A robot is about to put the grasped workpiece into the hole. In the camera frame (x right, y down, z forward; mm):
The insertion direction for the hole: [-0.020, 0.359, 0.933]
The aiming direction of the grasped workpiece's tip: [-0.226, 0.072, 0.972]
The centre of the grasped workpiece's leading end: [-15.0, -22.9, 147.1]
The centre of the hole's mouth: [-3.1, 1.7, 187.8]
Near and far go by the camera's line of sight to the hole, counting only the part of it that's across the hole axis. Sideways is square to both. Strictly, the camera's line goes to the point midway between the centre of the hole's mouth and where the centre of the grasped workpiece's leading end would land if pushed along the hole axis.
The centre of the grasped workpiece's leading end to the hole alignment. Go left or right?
Right
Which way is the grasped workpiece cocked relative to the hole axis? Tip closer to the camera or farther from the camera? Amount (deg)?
Farther, 18°
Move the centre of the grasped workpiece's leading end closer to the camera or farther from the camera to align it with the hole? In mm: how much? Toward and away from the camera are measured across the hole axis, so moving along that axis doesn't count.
Closer, 9 mm
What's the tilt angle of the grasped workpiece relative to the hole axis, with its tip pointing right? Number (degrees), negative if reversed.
-10
